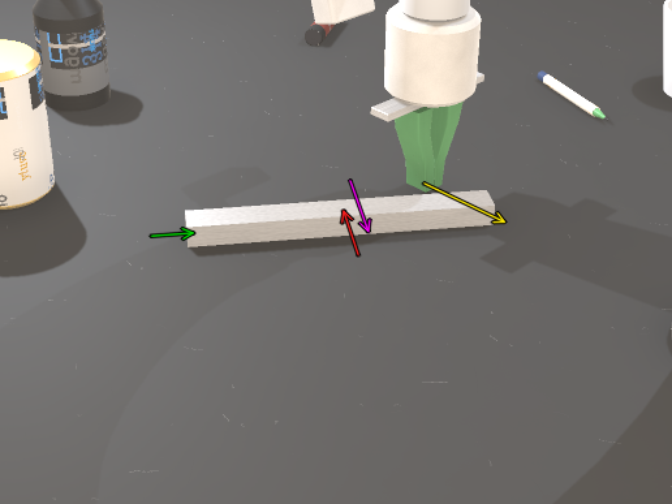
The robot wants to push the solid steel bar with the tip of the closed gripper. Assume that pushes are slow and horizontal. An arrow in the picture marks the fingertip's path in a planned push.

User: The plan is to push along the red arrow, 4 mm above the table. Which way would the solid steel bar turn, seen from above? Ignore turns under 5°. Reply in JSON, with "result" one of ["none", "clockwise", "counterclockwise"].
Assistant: {"result": "counterclockwise"}
